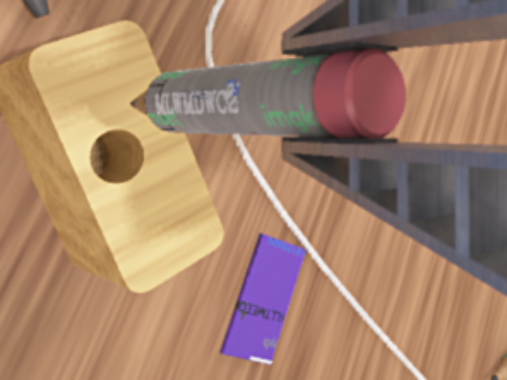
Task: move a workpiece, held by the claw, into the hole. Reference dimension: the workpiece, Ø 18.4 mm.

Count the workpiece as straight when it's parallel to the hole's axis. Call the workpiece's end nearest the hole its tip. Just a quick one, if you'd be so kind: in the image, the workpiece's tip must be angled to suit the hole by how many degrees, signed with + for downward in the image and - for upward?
+3°
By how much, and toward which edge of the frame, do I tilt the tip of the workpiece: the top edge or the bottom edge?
3° toward the bottom edge
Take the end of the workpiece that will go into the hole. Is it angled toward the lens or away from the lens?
Toward the lens
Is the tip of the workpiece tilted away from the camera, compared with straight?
No
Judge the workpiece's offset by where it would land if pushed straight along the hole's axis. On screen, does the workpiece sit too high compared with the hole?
Yes
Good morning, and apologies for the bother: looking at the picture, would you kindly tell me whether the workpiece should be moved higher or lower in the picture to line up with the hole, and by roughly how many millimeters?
Lower, by 18.3 mm
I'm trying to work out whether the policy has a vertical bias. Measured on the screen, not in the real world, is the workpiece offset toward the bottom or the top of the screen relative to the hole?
Top
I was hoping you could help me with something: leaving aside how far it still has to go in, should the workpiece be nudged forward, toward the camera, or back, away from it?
back
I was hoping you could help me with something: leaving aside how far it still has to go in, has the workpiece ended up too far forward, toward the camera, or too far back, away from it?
forward
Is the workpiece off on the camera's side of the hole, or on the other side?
the camera's side
